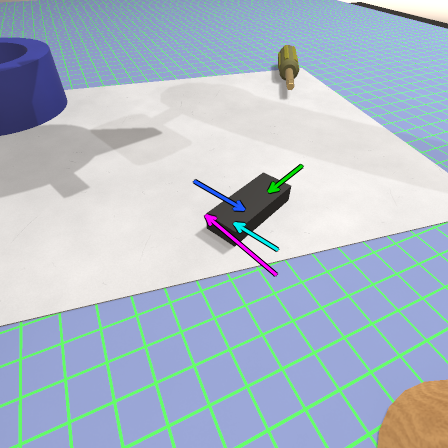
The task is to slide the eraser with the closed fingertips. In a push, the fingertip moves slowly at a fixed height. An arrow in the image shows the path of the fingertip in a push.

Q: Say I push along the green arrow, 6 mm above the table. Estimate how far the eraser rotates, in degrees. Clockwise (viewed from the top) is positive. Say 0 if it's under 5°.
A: 0
